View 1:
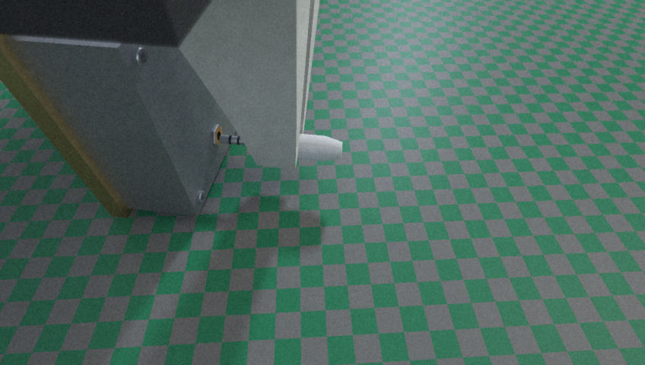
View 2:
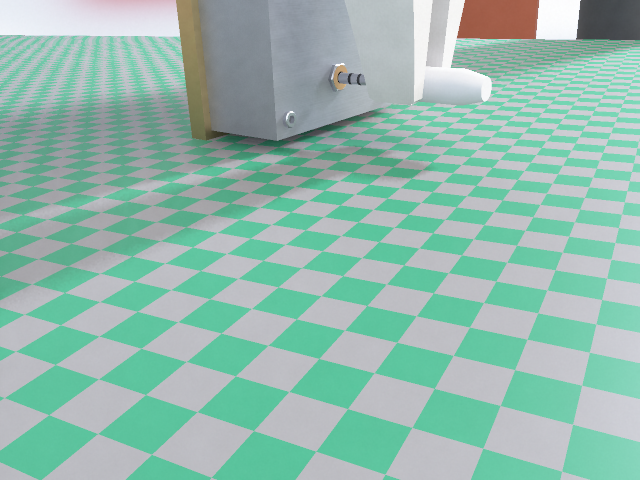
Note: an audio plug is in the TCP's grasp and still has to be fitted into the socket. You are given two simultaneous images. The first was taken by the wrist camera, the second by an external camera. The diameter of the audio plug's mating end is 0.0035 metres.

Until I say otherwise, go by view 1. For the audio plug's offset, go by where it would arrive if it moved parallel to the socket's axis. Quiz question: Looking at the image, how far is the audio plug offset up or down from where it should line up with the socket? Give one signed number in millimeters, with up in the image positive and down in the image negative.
-1.2 mm
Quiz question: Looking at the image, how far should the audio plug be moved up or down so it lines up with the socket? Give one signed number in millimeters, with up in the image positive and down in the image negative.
+1.2 mm
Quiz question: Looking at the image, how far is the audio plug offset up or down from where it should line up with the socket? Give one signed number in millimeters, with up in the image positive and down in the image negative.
-1.2 mm
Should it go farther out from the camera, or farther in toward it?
Farther out from the camera, 1.5 mm.
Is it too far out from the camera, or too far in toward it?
Too far in toward the camera, 1.5 mm.
